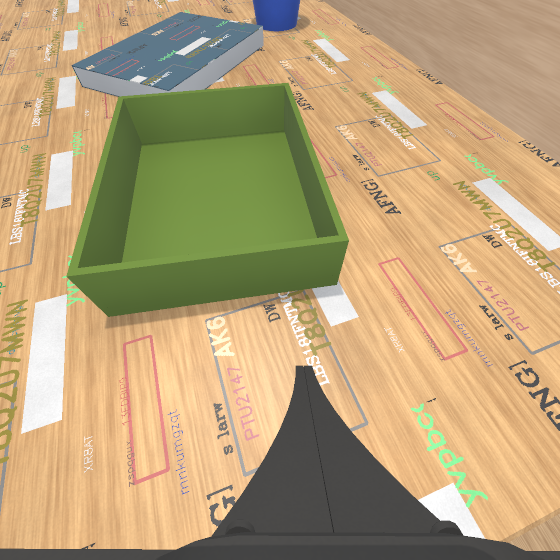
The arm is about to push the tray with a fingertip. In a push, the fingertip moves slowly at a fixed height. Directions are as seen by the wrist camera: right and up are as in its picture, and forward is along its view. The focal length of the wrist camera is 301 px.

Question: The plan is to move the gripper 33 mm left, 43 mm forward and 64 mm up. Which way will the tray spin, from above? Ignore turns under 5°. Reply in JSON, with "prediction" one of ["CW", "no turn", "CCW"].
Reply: {"prediction": "no turn"}

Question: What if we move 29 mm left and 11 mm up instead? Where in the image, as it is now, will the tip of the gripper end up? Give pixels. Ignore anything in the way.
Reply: (242, 354)

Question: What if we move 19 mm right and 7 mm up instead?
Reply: (343, 360)
